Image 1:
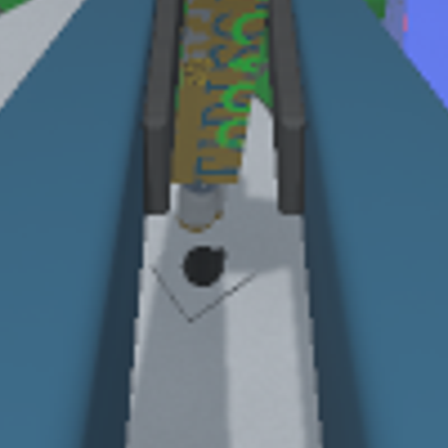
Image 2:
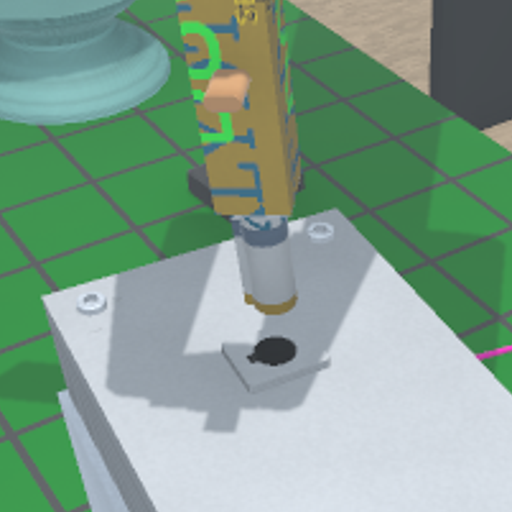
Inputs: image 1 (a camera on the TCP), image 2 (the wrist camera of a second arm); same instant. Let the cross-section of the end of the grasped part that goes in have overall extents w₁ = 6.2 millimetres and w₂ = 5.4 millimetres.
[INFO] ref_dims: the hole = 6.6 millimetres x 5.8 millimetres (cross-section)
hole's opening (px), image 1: [203, 266]
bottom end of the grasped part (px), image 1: [195, 214]
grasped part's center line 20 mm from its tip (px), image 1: [206, 131]
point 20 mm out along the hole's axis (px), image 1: [206, 193]
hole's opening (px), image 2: [275, 350]
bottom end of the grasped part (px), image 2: [275, 301]
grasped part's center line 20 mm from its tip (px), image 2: [253, 154]
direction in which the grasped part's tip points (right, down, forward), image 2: [0.04, 0.68, 0.73]
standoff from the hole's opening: 10 mm
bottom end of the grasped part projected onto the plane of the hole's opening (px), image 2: [280, 363]
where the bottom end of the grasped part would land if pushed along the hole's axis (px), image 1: [194, 249]
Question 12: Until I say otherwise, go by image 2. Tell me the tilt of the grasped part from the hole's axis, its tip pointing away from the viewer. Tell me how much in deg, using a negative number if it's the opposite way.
1
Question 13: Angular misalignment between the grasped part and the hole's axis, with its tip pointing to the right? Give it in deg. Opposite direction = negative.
3
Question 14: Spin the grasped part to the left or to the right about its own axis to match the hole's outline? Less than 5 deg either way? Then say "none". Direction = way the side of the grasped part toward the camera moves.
right
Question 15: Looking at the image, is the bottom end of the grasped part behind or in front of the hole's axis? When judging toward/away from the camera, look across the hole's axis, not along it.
in front
